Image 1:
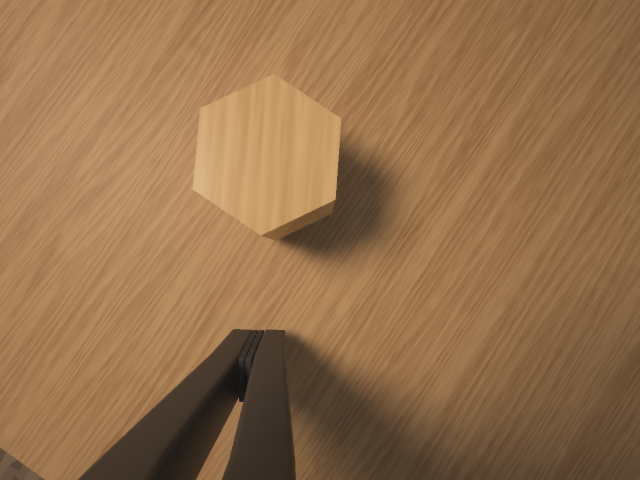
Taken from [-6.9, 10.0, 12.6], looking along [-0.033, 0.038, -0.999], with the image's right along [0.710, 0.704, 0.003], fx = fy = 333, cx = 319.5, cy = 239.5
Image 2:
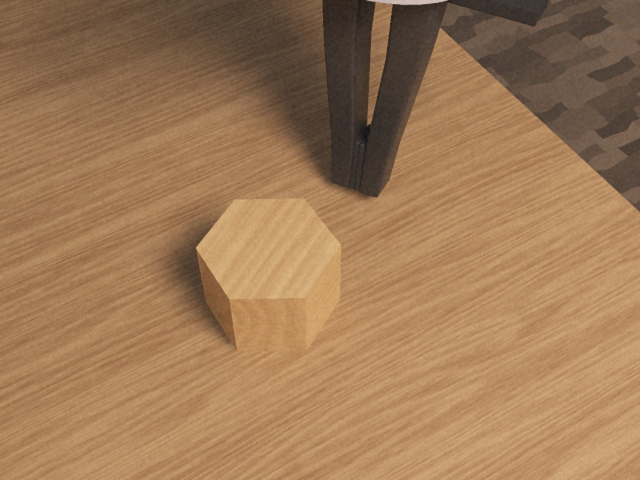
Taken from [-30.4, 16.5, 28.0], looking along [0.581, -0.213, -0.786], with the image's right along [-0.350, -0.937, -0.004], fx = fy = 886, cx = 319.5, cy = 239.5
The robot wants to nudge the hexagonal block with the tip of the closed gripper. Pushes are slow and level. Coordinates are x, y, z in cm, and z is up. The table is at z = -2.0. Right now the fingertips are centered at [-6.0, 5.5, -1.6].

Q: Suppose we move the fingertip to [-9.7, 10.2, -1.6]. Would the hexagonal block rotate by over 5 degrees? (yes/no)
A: no
